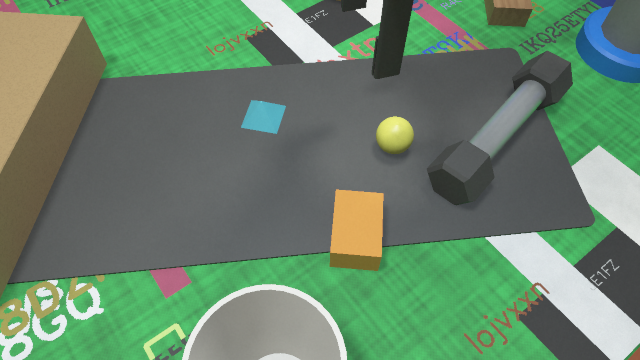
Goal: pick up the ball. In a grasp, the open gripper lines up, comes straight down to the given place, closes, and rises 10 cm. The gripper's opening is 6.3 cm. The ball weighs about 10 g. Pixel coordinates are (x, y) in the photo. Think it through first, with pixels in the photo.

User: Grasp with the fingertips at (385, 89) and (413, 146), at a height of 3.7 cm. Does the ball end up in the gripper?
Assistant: Way in: clear.
Between the pads: nothing. They close 0.5 cm short of it.
Answer: No.
